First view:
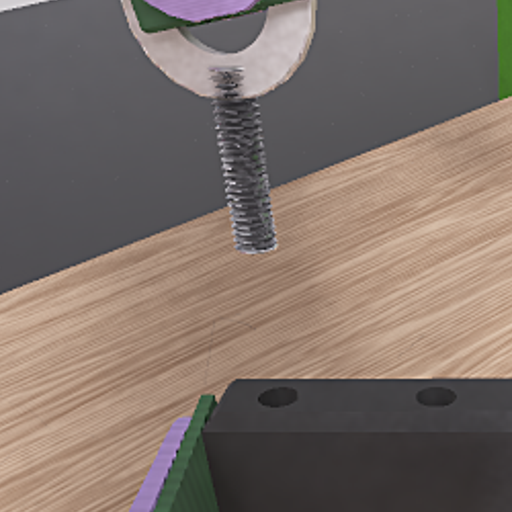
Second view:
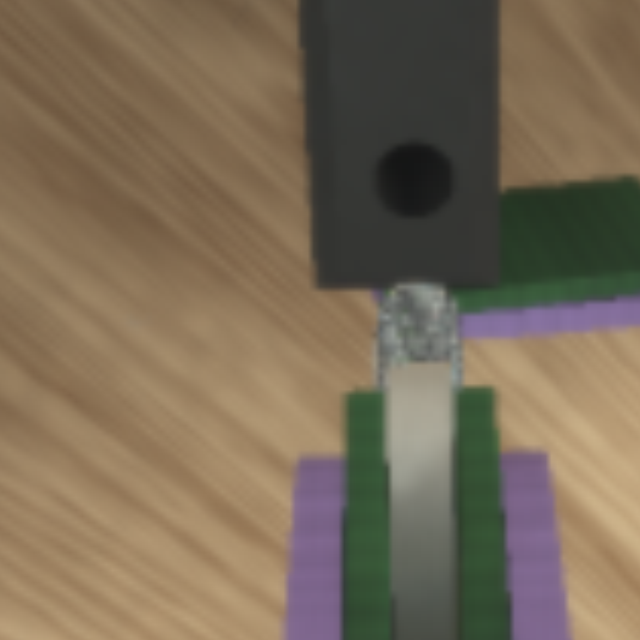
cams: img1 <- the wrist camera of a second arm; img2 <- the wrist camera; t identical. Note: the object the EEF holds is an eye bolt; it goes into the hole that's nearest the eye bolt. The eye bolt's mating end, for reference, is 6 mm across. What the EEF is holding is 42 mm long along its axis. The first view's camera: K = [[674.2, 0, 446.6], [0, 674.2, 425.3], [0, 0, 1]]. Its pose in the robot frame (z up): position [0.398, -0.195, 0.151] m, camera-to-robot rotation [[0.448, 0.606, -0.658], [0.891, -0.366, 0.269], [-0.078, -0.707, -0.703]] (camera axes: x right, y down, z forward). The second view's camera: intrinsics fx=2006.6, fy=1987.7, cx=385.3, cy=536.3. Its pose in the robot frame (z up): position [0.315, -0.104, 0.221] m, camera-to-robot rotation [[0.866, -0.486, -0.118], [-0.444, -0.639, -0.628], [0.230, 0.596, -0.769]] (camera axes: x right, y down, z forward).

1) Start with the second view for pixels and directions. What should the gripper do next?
It's lined up and straight, so push it straight in.
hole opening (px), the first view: (278, 397)
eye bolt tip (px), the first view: (256, 248)
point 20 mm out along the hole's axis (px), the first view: (261, 276)
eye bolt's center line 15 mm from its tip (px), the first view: (239, 134)
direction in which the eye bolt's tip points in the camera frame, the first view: [0.00, 0.85, 0.52]
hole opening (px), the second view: (414, 180)
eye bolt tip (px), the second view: (418, 316)
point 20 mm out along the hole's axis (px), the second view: (417, 290)
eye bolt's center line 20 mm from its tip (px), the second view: (422, 463)
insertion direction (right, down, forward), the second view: [0.00, -0.55, 0.83]
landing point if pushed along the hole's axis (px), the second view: (414, 180)
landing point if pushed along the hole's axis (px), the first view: (278, 397)
